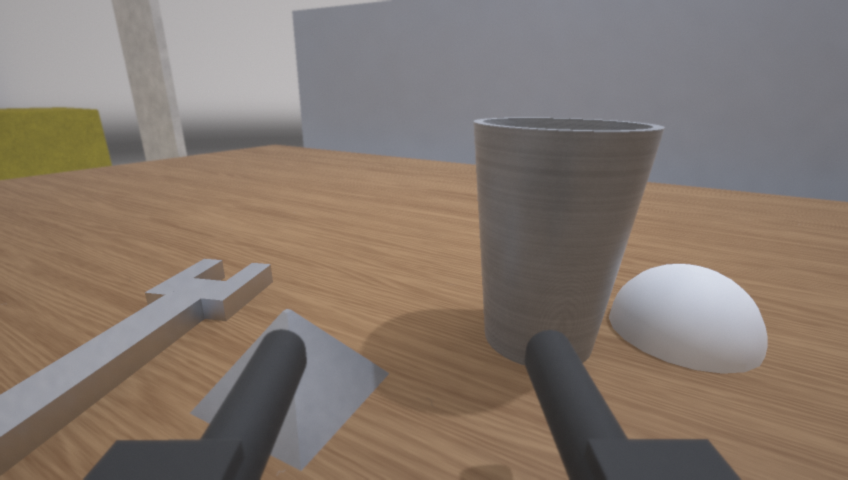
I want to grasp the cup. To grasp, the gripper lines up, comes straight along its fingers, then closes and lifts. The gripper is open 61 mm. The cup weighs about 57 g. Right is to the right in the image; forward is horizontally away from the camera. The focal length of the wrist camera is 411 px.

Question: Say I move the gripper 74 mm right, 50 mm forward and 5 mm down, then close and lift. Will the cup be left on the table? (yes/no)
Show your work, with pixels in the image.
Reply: Open fingertips: (528, 290) and (679, 291)
Their height above the table: 31 mm
Way in: a finger hits the cup at (531, 293).
Answer: yes

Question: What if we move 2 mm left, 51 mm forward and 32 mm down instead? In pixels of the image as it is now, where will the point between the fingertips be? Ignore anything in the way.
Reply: (412, 345)

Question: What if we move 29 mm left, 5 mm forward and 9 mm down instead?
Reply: (320, 366)

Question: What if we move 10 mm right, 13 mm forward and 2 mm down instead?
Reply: (447, 332)

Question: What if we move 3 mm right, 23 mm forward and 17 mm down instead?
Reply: (425, 354)
